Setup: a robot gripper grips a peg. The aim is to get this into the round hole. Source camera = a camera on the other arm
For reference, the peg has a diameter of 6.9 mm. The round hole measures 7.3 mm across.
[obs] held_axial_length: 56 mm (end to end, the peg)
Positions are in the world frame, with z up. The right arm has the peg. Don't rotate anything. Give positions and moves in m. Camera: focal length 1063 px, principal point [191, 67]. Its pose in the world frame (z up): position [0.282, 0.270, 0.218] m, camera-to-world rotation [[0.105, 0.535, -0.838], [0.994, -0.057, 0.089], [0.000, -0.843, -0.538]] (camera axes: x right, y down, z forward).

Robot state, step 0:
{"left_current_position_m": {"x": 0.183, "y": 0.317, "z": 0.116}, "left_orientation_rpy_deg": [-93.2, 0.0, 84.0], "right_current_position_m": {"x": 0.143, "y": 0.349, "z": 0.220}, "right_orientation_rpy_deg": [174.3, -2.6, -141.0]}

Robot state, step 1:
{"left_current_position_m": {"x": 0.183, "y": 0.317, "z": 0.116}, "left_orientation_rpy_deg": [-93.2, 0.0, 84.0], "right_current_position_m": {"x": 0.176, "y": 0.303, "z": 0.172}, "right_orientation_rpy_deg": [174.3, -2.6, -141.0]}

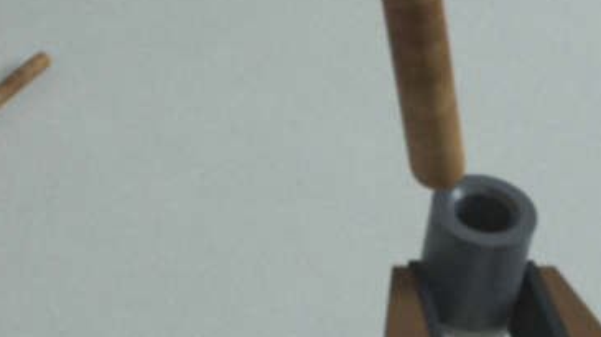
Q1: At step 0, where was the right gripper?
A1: {"x": 0.143, "y": 0.349, "z": 0.220}

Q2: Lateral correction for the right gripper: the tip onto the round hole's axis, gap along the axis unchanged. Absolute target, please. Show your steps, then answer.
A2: Now at {"x": 0.176, "y": 0.303, "z": 0.172}
Move by {"x": 0.004, "y": 0.005, "z": 0.000}
x: 0.176 + 0.004 = 0.180
y: 0.303 + 0.005 = 0.308
z: 0.172 + 0.000 = 0.172
Final answer: {"x": 0.180, "y": 0.308, "z": 0.172}
